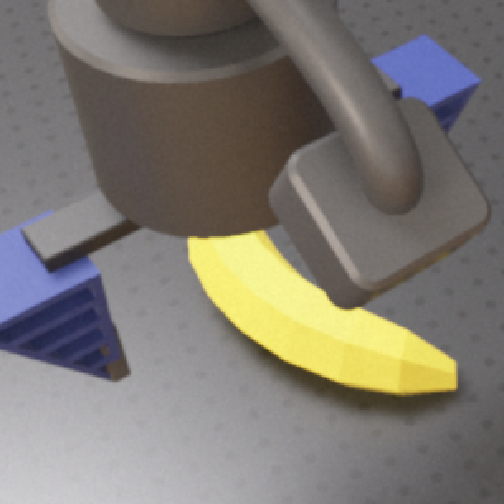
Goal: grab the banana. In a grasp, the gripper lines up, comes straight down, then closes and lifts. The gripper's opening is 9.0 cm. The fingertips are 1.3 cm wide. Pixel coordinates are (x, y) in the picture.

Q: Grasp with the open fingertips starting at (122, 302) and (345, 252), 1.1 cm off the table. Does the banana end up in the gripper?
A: Yes
